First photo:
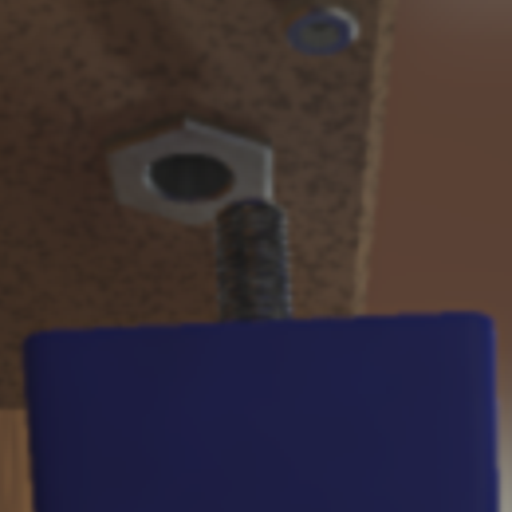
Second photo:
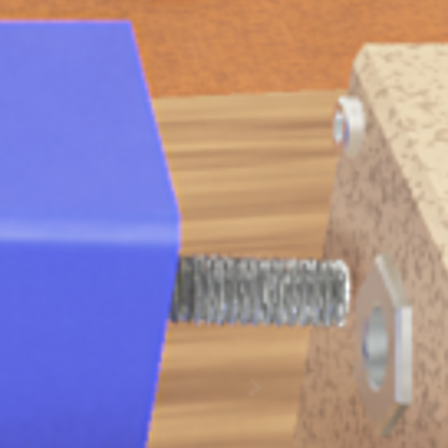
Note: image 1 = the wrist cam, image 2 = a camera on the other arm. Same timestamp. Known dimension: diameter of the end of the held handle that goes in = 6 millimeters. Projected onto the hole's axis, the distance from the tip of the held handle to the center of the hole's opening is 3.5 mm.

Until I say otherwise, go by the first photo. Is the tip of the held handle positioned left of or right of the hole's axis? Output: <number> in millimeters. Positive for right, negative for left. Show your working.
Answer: Tip at [250, 214], hole at [189, 179]
Gap along the axis ≈ 3.5 mm
Pushed straight in, it lands at [250, 176]
Its miss has a component of 60.5 px right
Scale that way ≈ 12.3 px/mm
Offset = 60.5 / 12.3 = 4.9 mm
Final answer: +4.9
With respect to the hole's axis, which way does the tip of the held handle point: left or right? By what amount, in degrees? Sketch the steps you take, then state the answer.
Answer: Tip at [250, 214]
20 mm back along its center line: [261, 445]
If it were straight, that would be at [249, 445]
The difference has a component of 11.9 px right
At about 12.85 px/mm, that's 11.9 / 12.85 = 0.9 mm
Its rear end leans asin(0.9 / 20) = 3° that way, so its tip points left
Final answer: 3 degrees left
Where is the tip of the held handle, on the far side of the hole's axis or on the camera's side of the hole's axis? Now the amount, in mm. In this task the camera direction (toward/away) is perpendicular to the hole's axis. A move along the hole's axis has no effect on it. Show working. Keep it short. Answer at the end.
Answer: The first photo: tip at [250, 214], hole at [189, 179]
The second photo: tip at [340, 294], hole at [374, 345]
Let g be the gap along the axis, d the offset away from the first photo's camera, and s the offset to the right in the first photo
s ≈ 4.9 mm
In the first photo it looks 2.6 mm out along the axis: 0.85 g + 0.53 d - 0.01 s = 2.6
In the second photo it looks 2.7 mm out along the axis: 0.96 g - 0.21 d - 0.17 s = 2.7
Solving: g = 3.5 mm, d = -0.7 mm
Final answer: 0.7 mm to the camera's side
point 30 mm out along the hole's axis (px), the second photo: [15, 348]
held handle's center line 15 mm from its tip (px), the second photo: [160, 288]
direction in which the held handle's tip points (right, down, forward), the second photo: [0.99, 0.04, 0.16]
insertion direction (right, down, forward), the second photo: [0.99, 0.00, 0.14]
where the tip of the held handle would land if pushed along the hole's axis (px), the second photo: [382, 294]
